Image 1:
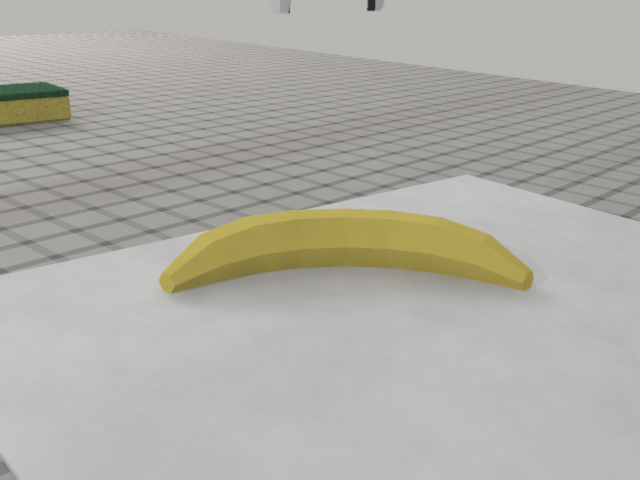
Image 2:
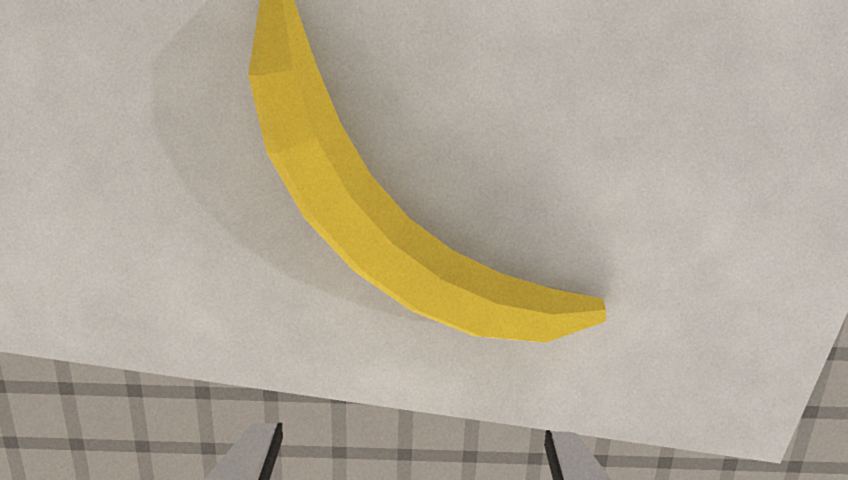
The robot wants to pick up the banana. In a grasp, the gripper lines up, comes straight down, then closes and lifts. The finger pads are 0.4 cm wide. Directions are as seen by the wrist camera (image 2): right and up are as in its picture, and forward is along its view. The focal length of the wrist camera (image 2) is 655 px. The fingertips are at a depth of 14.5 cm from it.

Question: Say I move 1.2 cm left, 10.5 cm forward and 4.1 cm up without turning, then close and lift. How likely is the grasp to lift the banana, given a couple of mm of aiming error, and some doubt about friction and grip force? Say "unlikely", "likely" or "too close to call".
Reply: too close to call

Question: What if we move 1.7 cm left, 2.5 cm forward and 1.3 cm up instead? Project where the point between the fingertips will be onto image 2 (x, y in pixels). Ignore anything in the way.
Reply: (349, 355)
